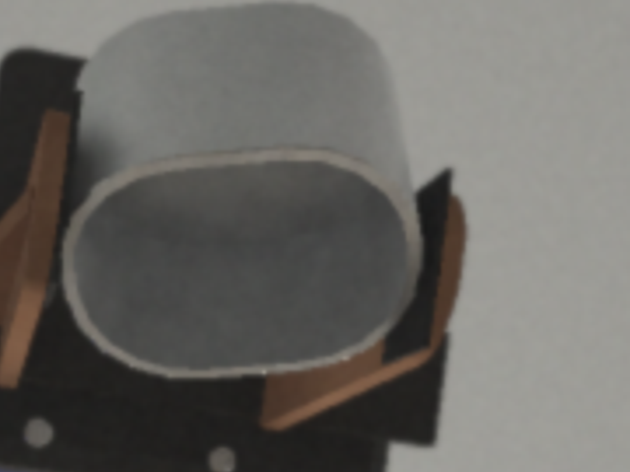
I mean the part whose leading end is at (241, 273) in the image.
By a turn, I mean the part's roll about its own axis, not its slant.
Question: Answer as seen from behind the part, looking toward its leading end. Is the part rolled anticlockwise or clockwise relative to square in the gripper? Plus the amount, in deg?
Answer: clockwise, 19 degrees
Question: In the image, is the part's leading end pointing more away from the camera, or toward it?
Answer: toward
